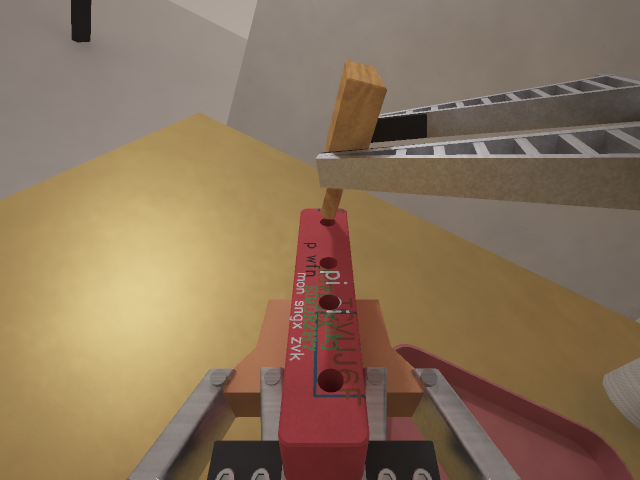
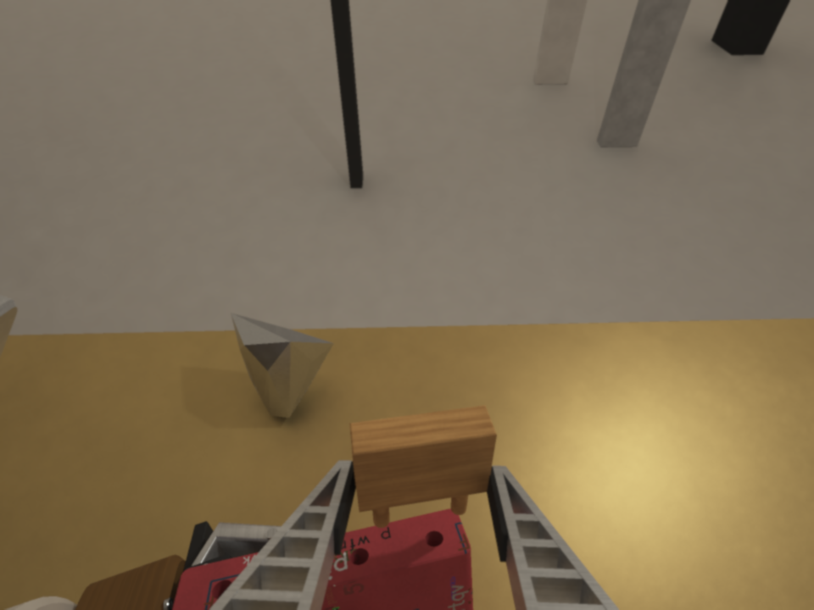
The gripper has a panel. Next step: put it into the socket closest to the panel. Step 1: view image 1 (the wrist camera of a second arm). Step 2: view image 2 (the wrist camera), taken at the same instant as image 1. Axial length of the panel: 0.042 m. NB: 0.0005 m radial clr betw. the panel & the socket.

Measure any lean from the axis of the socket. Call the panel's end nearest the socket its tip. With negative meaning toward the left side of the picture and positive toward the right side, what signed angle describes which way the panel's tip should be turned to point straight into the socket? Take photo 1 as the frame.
+13°
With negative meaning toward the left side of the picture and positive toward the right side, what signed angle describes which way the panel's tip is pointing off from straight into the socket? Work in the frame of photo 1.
-13°
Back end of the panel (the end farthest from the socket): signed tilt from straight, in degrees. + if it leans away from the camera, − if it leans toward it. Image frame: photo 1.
2°
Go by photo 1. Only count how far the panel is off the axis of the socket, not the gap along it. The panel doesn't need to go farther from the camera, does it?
No, it doesn't.
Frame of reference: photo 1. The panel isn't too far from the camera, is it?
Yes, it is.
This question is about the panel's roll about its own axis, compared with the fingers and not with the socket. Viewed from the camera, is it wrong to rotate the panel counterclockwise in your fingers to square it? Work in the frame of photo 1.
Yes
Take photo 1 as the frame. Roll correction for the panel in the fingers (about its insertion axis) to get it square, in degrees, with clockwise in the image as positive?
12°
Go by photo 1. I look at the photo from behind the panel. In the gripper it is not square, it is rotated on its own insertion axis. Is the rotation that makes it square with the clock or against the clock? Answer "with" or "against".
with
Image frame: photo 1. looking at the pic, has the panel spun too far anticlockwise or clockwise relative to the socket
clockwise
